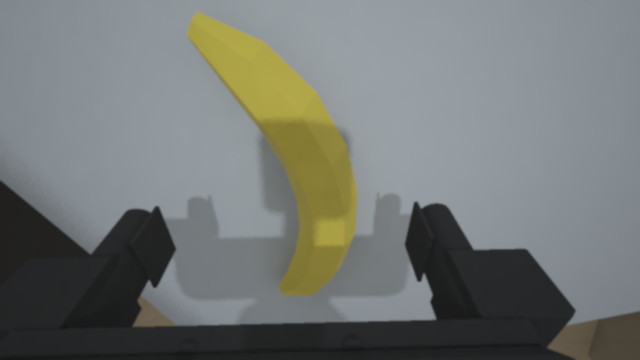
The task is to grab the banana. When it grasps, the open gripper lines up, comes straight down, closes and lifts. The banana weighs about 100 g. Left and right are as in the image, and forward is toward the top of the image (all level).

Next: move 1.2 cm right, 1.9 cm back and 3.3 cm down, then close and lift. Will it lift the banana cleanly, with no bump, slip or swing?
No
